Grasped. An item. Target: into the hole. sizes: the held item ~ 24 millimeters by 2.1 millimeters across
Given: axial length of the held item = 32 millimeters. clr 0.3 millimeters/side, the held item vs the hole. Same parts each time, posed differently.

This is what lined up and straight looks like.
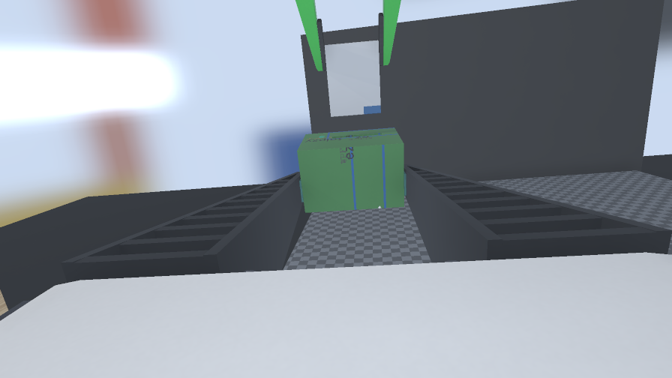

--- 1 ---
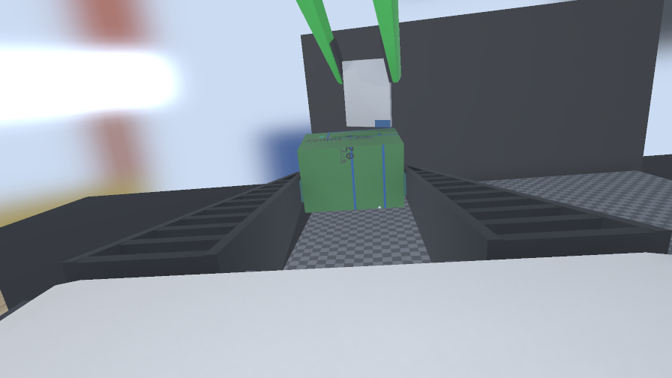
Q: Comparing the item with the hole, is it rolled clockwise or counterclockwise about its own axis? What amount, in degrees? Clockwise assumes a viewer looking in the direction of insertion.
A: clockwise, 26.0°
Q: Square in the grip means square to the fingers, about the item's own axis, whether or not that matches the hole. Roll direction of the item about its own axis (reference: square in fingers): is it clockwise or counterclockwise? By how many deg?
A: counterclockwise, 6.3°
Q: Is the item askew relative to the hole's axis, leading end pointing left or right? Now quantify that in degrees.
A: 0.0°
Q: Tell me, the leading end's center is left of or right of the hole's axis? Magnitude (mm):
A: right, 6 mm
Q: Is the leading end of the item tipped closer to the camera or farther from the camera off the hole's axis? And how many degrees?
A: 0.0°
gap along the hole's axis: 2 mm

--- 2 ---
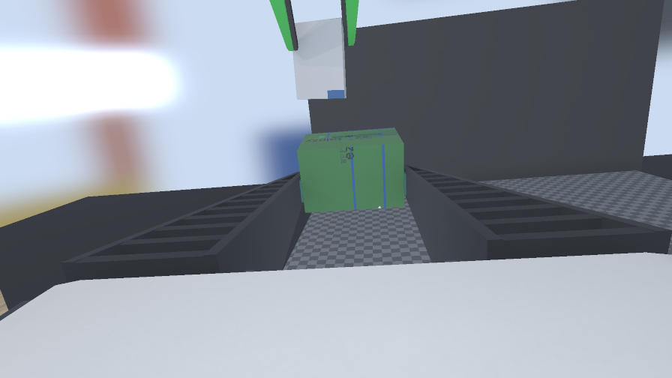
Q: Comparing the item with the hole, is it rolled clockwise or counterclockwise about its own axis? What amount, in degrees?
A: clockwise, 21.4°
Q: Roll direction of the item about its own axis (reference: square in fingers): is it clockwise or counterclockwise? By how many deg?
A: clockwise, 21.3°
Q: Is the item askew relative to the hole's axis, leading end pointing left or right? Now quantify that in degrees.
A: left, 1.8°
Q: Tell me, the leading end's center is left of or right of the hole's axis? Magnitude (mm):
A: left, 16 mm
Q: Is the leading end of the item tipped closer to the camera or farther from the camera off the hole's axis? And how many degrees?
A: closer, 2.5°
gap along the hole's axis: 20 mm

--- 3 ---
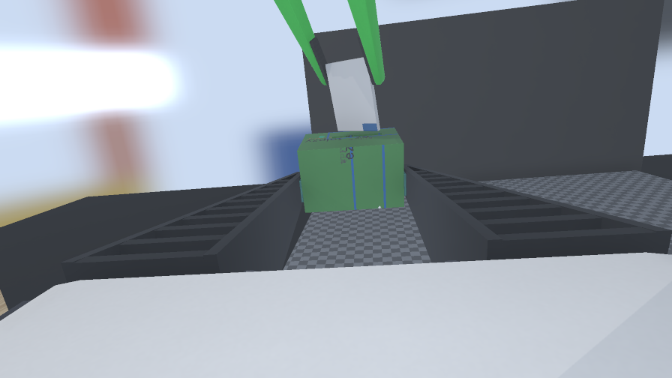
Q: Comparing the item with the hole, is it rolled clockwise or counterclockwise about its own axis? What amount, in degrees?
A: clockwise, 38.8°
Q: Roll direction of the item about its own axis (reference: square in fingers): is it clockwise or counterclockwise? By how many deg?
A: counterclockwise, 0.2°
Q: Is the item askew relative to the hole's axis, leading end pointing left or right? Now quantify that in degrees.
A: right, 6.2°
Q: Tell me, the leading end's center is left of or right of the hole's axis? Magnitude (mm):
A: right, 1 mm
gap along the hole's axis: 3 mm

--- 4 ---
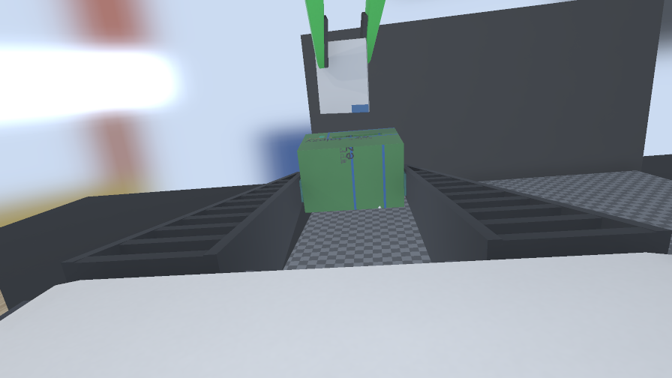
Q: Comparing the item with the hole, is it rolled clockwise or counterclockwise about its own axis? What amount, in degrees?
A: clockwise, 14.6°
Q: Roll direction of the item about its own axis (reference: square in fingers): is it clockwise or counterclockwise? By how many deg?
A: clockwise, 28.6°
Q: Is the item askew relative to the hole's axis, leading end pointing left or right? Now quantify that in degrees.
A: left, 0.5°
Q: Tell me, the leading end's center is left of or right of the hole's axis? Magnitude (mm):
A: left, 5 mm
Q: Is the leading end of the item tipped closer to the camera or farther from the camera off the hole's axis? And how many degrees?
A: closer, 2.0°
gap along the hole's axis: 12 mm

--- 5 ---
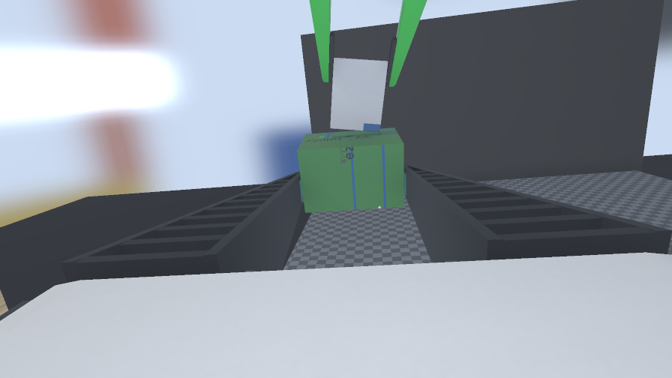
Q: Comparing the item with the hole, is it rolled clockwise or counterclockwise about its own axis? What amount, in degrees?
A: clockwise, 0.6°
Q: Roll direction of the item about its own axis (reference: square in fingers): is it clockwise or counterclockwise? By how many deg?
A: 0.0°
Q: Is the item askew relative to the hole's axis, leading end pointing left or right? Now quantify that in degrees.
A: left, 8.3°
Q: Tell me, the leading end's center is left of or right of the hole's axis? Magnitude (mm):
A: left, 1 mm
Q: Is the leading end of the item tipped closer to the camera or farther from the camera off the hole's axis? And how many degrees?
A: farther, 2.8°
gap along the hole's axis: 3 mm

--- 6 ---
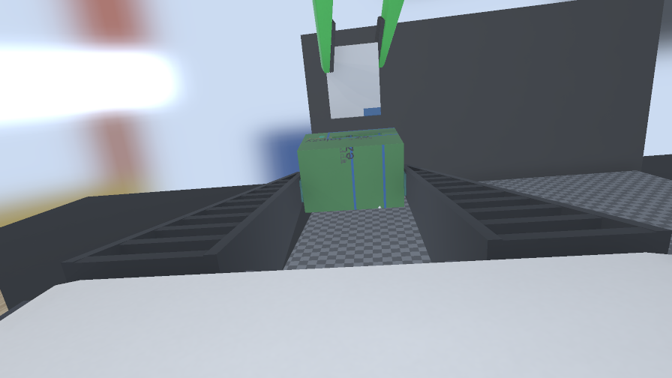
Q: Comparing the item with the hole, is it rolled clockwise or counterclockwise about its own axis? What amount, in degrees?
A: clockwise, 2.4°
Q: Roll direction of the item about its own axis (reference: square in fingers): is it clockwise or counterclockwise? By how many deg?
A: clockwise, 21.1°
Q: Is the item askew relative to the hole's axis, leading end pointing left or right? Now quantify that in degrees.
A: right, 0.6°
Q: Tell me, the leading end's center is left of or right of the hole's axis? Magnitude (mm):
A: 0 mm
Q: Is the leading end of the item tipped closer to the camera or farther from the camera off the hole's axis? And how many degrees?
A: farther, 0.5°
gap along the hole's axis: 9 mm

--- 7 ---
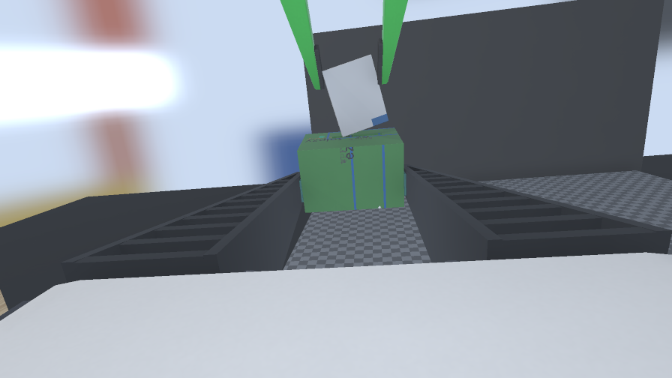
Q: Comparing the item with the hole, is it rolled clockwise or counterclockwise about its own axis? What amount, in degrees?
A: counterclockwise, 11.9°
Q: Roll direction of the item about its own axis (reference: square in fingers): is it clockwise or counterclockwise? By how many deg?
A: counterclockwise, 11.9°
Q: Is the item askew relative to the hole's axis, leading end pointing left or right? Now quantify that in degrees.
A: right, 13.1°
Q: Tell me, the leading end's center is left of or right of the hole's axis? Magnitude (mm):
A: right, 4 mm
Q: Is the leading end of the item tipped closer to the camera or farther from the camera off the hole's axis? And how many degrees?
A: 0.0°
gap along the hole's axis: 3 mm
